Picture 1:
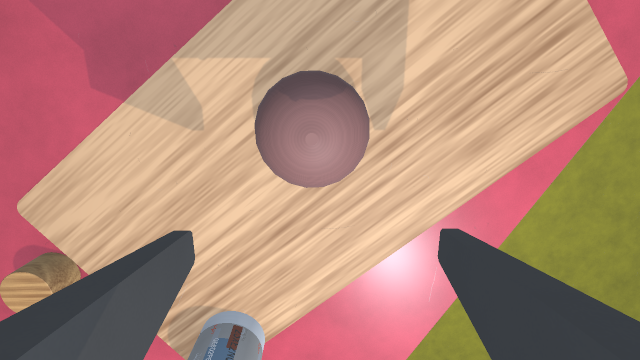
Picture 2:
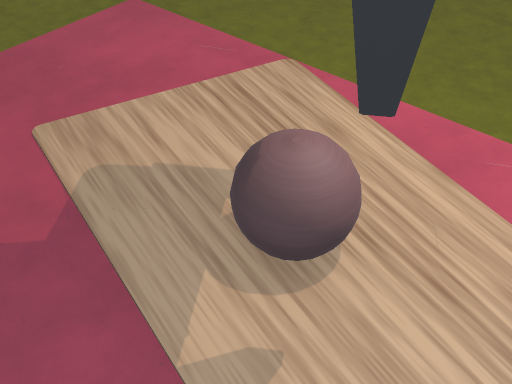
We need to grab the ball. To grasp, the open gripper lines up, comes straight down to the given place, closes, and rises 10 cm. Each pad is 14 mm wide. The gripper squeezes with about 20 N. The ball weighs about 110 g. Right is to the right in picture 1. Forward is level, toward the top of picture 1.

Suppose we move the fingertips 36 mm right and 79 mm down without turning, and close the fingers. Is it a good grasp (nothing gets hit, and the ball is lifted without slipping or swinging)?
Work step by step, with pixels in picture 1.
Open fingertips: (295, 187) and (450, 186)
Their height above the table: 42 mm
Way in: a finger hits the ball at (293, 181).
Answer: No

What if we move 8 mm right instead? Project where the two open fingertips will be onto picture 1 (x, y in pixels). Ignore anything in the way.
(214, 244) and (458, 242)

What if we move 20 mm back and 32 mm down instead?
(220, 251) and (412, 250)

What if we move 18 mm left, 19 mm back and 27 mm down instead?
(180, 254) and (379, 253)

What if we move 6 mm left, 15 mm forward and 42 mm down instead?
(208, 181) and (401, 180)

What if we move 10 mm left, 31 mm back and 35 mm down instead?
(204, 268) and (391, 267)

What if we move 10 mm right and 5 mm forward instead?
(218, 233) and (465, 231)
